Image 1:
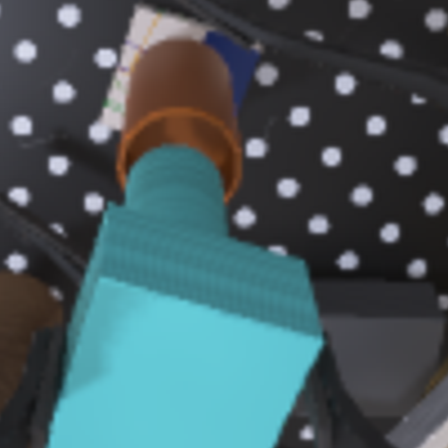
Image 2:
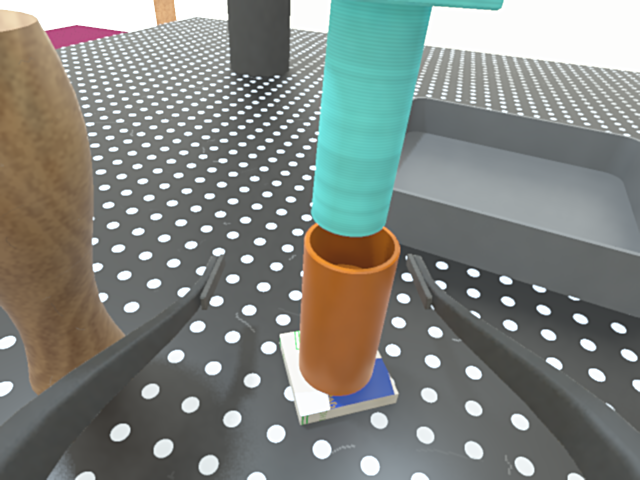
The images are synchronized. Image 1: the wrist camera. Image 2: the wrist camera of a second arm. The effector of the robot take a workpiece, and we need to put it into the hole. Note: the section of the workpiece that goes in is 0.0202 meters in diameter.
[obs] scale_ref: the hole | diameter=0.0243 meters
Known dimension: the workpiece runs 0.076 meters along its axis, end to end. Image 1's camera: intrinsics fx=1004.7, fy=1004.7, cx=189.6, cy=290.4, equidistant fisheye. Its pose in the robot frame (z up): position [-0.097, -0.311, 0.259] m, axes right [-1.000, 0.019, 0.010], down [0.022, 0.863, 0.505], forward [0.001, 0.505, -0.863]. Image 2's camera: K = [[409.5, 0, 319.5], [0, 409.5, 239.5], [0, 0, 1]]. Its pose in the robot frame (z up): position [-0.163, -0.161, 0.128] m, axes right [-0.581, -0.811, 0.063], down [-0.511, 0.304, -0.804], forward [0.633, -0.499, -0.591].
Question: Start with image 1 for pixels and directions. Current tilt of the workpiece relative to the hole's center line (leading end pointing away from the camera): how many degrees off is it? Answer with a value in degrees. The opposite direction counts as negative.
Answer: +1

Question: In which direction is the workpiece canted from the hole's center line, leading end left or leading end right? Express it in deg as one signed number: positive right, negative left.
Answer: 0

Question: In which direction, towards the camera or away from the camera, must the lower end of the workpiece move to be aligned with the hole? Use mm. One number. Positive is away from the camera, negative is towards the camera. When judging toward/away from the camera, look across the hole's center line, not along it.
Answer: -1.5

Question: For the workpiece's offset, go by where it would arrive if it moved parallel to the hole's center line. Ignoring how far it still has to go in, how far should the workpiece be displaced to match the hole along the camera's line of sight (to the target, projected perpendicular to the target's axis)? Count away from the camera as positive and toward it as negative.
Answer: -1.5 mm
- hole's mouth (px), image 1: [180, 167]
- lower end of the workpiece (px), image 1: [174, 190]
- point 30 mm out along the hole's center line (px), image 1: [180, 229]
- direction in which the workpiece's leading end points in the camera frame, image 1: [-0.02, -0.48, 0.87]
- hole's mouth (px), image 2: [352, 241]
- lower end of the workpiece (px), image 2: [348, 214]
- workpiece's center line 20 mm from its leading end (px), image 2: [359, 144]
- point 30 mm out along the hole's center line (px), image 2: [365, 141]
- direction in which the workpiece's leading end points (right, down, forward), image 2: [-0.09, 0.81, 0.58]
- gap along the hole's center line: 8.8 mm
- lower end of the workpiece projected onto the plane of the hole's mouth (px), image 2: [345, 240]
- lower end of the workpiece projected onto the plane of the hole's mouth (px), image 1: [174, 173]

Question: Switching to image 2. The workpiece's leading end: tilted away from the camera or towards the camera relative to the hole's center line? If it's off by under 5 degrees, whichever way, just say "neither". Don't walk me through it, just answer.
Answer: neither

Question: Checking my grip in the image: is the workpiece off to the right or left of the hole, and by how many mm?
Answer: Left, 1.9 mm

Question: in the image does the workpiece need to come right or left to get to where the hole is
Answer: right

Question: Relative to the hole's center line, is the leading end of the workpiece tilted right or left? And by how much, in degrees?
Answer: 1 degree left

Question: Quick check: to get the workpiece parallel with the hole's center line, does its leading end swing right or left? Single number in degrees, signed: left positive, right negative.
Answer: -1
